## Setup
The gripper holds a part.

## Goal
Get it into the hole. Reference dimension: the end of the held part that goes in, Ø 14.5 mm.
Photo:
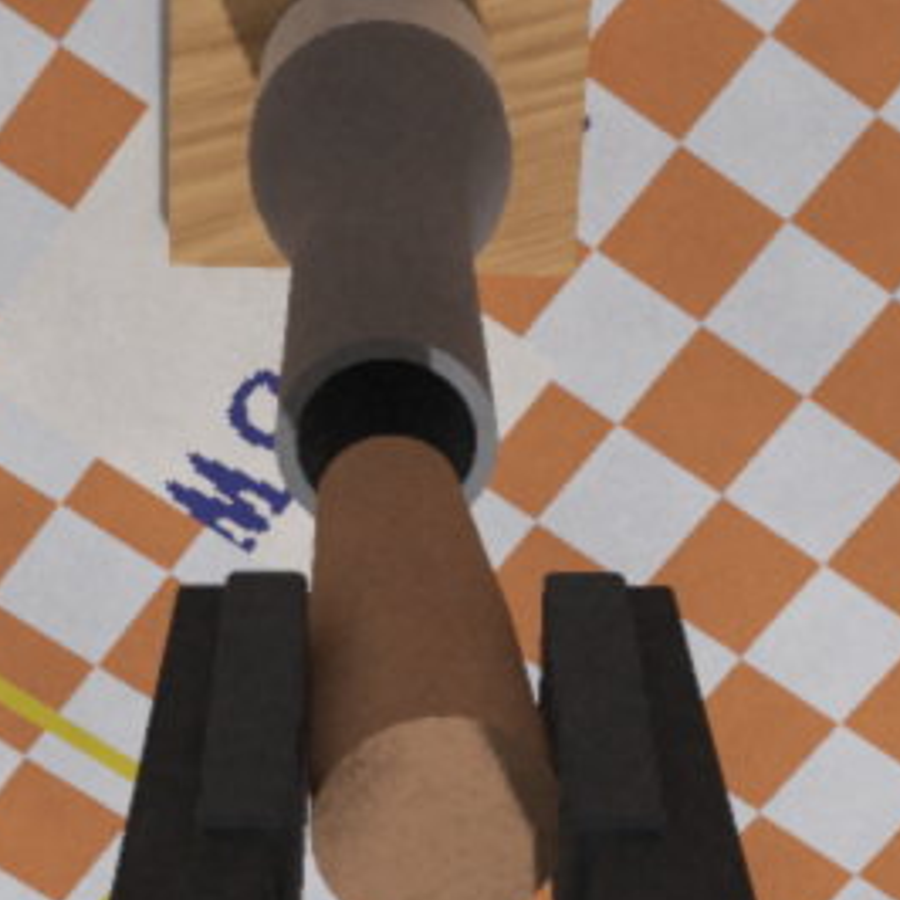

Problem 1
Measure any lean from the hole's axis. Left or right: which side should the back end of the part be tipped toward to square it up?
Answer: Left
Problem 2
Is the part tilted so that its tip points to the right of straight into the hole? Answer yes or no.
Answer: no
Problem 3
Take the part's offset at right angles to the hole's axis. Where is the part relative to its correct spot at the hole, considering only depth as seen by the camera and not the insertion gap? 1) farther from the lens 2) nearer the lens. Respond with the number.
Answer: 1
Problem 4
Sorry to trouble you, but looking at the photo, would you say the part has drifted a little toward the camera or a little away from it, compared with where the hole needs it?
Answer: away
